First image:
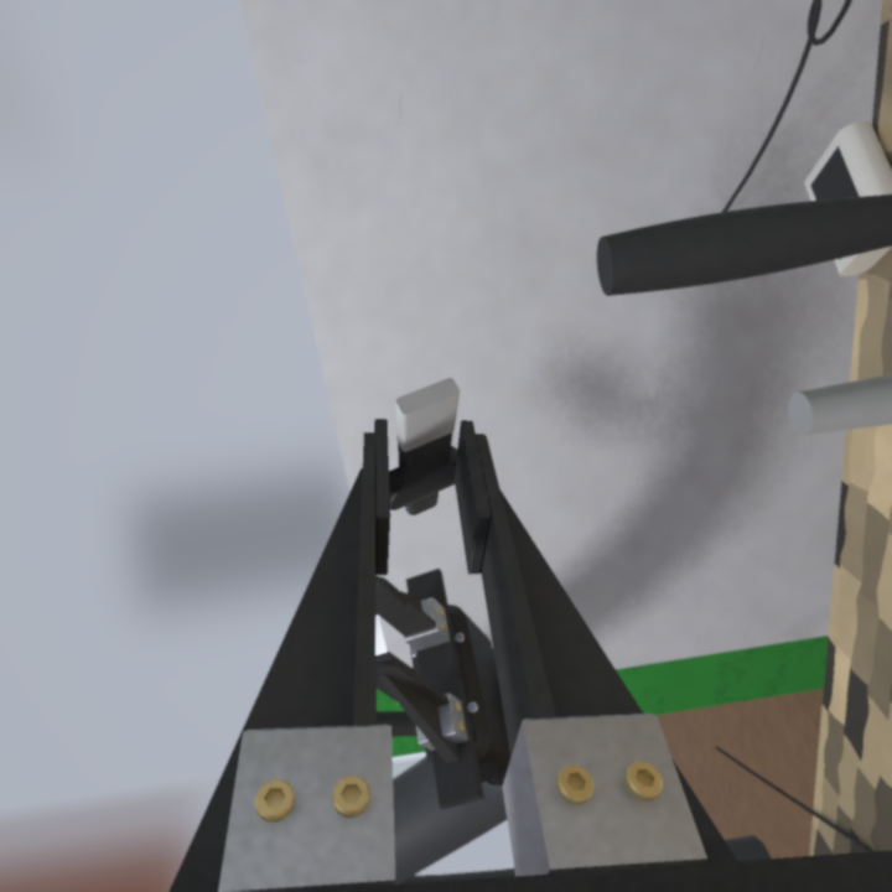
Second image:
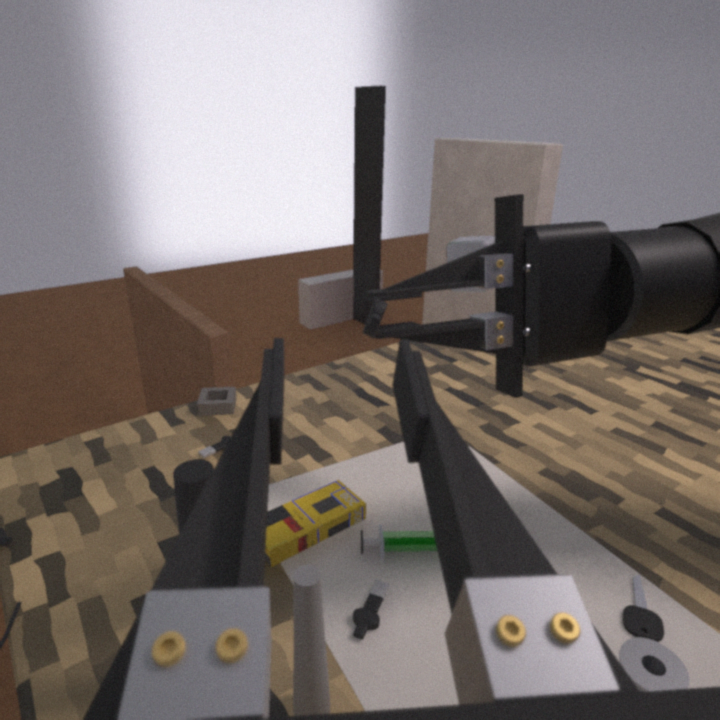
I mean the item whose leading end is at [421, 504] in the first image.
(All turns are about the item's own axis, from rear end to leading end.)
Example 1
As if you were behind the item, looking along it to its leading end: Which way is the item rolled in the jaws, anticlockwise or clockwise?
anticlockwise
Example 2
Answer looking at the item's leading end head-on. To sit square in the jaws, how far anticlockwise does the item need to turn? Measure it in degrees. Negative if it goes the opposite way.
24
